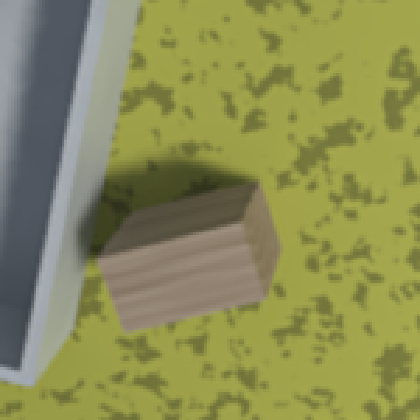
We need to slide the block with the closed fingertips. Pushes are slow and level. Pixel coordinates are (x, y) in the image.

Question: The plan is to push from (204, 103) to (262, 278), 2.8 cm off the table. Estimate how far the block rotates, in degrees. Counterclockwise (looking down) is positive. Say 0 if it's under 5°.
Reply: -60
